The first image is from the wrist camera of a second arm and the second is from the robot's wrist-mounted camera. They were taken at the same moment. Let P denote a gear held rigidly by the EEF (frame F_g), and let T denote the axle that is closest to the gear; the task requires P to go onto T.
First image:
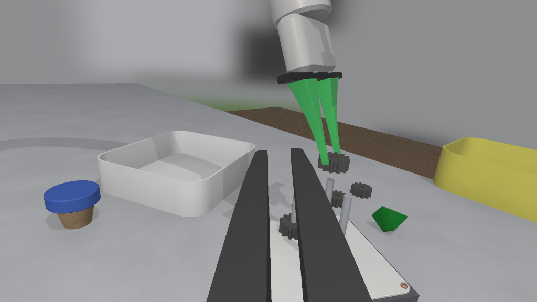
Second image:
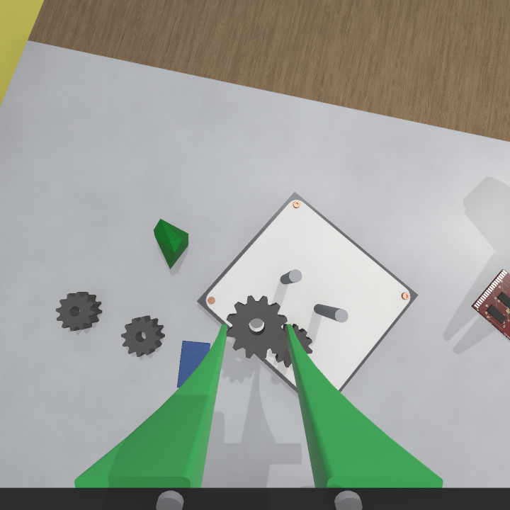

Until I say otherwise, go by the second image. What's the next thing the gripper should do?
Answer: It's lined up and straight, so guide it straight on.
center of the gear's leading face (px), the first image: (332, 167)
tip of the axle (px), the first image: (330, 179)
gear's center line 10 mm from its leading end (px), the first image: (334, 158)
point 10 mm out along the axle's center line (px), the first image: (332, 170)
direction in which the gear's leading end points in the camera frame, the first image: [-0.07, 0.94, 0.32]
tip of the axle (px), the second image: (256, 321)
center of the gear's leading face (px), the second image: (256, 323)
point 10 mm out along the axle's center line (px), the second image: (256, 323)
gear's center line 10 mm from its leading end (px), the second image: (256, 326)
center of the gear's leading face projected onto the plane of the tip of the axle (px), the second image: (256, 321)
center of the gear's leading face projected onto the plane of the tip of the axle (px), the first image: (330, 179)
